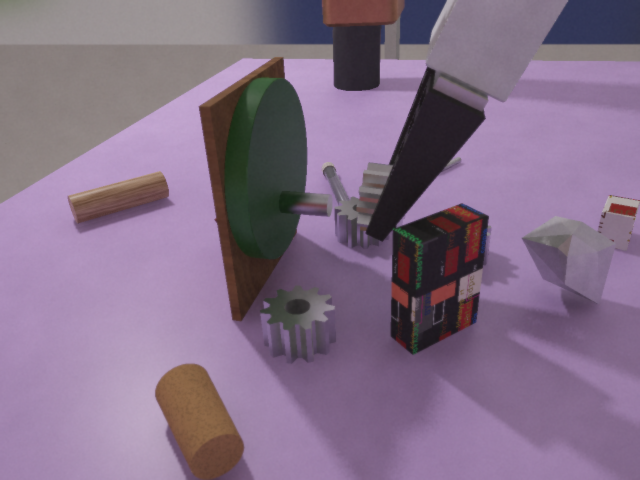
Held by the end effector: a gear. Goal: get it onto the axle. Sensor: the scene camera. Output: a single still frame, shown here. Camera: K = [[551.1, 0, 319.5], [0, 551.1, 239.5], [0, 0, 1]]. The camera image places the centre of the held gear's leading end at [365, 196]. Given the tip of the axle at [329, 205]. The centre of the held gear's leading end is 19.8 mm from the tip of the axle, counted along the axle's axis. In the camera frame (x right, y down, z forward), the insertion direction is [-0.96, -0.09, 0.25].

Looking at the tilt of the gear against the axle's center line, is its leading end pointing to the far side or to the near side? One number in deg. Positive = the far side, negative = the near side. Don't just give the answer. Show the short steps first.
If it were straight, the gear would be seen about 80° from end-on
It's seen about 78° from end-on
Its rear end leans 80 - 78 = 2° to the near side, so its leading end points to the far side
Answer: 2
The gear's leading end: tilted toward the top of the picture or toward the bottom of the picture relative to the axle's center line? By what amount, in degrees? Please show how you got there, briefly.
Leading end at [365, 196]
10 mm back along its center line: [383, 198]
If it were straight, that would be at [383, 197]
The difference has a component of 1.2 px toward the bottom of the picture
At about 1.81 px/mm, that's 1.2 / 1.81 = 0.7 mm
Its rear end leans asin(0.7 / 10) = 4° that way, so its leading end points toward the top of the picture
Answer: up, 4°
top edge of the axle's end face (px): [330, 194]
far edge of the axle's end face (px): [332, 205]
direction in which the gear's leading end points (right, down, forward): [-0.95, -0.16, 0.28]
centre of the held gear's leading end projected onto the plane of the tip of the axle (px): [331, 193]
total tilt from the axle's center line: 4°
